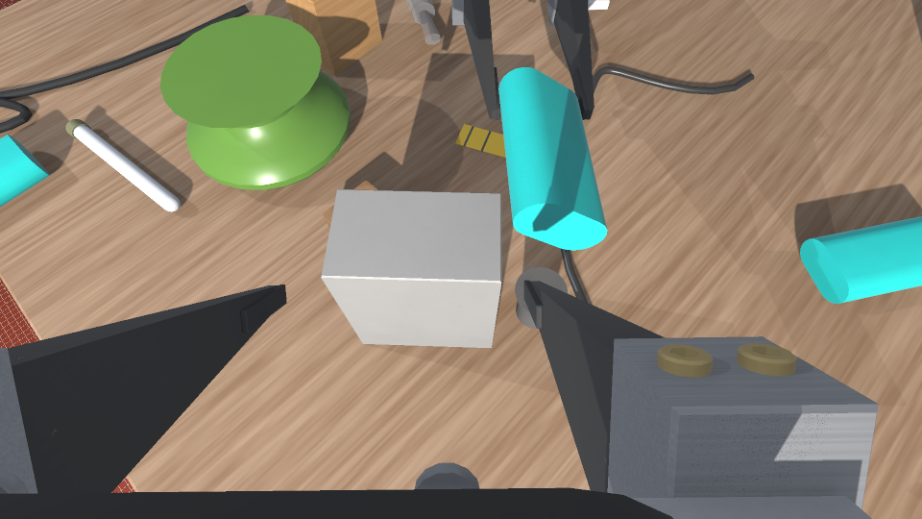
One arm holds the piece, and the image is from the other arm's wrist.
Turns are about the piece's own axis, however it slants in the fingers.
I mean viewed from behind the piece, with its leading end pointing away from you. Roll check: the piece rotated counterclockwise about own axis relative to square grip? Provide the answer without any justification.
yes
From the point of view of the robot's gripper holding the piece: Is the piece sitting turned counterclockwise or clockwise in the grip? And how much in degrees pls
counterclockwise, 32 deg
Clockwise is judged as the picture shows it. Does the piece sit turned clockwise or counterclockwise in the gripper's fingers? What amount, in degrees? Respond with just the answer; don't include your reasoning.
clockwise, 32 deg
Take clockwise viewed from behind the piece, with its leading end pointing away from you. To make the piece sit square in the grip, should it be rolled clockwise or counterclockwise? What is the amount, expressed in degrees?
clockwise, 32 deg
